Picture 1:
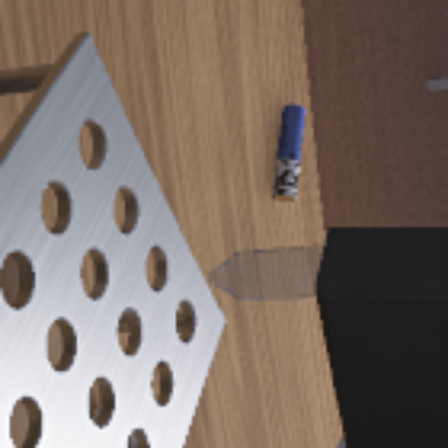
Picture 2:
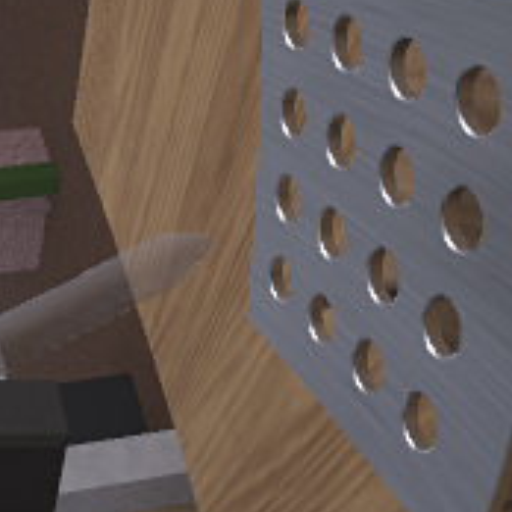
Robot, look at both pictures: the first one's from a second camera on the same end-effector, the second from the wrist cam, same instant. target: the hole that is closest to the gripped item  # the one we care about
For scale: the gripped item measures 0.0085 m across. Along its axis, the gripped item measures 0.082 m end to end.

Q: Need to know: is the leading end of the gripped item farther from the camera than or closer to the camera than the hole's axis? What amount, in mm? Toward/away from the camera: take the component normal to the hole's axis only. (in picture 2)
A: Closer, 0.6 mm
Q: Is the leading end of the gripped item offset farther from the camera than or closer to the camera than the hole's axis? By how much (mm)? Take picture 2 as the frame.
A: Closer, 0.6 mm
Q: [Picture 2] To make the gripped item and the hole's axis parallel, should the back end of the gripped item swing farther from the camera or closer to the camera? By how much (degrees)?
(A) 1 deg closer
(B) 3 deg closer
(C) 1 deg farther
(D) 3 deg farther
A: D
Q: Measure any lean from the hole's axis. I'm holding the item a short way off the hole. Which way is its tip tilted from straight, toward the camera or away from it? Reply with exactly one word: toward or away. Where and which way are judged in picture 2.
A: away
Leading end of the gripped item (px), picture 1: (212, 277)
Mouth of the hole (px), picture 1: (95, 273)
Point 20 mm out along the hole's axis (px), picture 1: (187, 272)
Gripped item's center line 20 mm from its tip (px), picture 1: (297, 272)
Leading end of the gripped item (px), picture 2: (208, 239)
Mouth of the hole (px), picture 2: (331, 233)
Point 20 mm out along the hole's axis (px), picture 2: (231, 244)
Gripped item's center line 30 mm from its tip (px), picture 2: (55, 317)
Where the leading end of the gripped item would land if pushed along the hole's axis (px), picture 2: (331, 226)
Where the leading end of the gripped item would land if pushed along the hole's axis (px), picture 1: (98, 278)
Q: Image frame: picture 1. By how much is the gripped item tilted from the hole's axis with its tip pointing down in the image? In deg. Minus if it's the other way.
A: 2
